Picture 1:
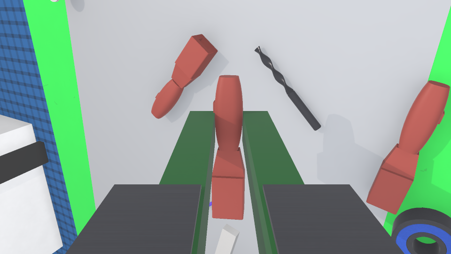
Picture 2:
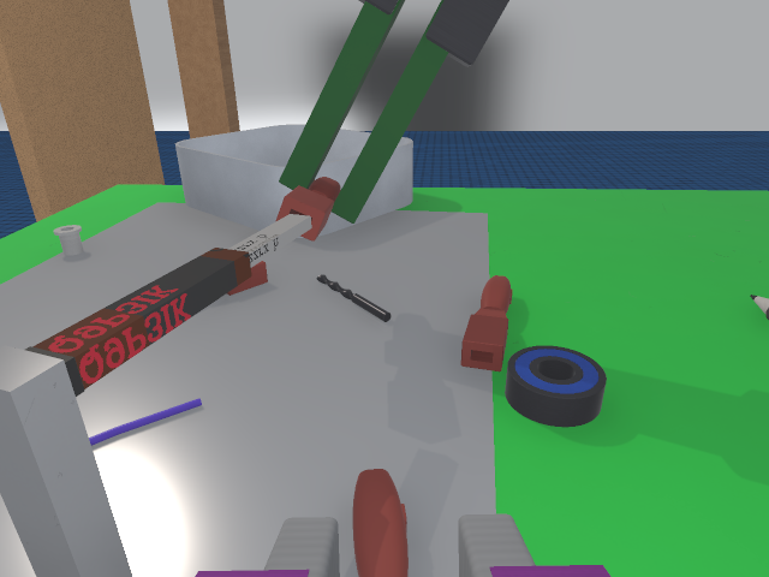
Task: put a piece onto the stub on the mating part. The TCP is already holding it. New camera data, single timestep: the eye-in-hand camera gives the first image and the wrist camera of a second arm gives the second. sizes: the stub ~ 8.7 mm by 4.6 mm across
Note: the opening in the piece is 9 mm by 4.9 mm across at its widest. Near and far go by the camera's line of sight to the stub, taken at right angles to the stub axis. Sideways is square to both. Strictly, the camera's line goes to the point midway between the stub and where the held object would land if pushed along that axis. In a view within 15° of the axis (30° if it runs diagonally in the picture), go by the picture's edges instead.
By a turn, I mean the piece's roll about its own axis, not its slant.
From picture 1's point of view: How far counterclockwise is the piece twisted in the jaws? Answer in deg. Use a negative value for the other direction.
-6

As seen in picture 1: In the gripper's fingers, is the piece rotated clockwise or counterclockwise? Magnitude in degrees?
clockwise, 6 deg
